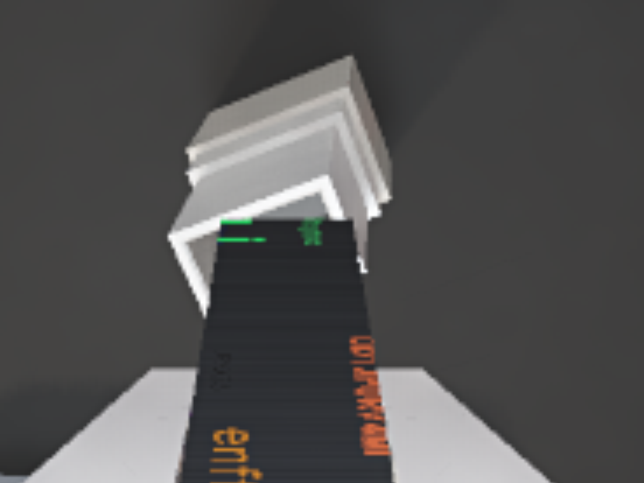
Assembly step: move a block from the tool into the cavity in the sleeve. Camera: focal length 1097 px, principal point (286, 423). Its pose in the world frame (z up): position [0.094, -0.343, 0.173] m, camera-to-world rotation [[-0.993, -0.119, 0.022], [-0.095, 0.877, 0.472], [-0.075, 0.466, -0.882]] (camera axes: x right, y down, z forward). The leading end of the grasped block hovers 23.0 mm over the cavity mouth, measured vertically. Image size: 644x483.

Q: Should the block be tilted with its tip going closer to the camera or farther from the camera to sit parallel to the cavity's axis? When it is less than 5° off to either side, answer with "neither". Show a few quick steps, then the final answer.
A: If it were straight, the block would be seen about 19° from end-on
It's seen about 20° from end-on
Its tail end leans 20 - 19 = 1° farther from the camera, so its tip points closer to the camera
Answer: neither
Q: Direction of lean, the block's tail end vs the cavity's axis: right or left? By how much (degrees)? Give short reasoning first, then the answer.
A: Tip at (287, 243)
50 mm back along its center line: (287, 401)
If it were straight, that would be at (253, 389)
The difference has a component of 35.9 px right
At about 9.02 px/mm, that's 35.9 / 9.02 = 4.0 mm
Its tail end leans asin(4.0 / 50) = 5° that way, so its tip points left
Answer: 5° right
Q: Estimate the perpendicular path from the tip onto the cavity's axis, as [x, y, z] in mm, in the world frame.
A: [4.3, 10.1, 0.0]
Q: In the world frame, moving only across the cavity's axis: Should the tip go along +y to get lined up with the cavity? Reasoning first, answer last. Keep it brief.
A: Move right ≈ -2.7 mm, along [-0.99, 0.15, 0.00]
Move farther from the camera ≈ 10.6 mm, along [0.15, 0.99, 0.00]
y: -2.7 × 0.15 + 10.6 × 0.99 = 10.1 mm
Answer: Yes
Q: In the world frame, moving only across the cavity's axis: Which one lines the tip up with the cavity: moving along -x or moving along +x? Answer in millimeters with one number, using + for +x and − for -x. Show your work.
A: Move right ≈ -2.7 mm, along [-0.99, 0.15, 0.00]
Move farther from the camera ≈ 10.6 mm, along [0.15, 0.99, 0.00]
x: -2.7 × -0.99 + 10.6 × 0.15 = 4.3 mm
Answer: +4.3
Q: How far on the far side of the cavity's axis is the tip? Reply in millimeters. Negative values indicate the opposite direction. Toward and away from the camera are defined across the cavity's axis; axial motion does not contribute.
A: -10.6
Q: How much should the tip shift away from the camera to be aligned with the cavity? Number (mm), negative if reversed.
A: +10.6
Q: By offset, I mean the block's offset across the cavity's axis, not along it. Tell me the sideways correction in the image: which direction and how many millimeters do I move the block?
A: Left, 2.7 mm
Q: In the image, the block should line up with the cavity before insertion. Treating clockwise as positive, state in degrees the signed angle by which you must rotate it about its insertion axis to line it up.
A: -22°
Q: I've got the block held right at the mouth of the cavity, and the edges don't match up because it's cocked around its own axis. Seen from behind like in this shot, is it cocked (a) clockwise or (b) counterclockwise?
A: a
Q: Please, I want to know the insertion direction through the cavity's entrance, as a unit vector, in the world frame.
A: [0.00, 0.00, -1.00]
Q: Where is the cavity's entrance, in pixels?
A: (266, 253)
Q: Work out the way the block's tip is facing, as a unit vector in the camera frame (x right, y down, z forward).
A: [0.00, -0.49, 0.87]
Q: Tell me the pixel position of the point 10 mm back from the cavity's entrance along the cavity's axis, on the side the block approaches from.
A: (261, 273)
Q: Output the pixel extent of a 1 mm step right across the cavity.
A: 5.8
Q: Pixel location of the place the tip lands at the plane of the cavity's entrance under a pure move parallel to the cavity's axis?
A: (297, 200)
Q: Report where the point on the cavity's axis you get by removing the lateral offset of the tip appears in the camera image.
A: (253, 302)
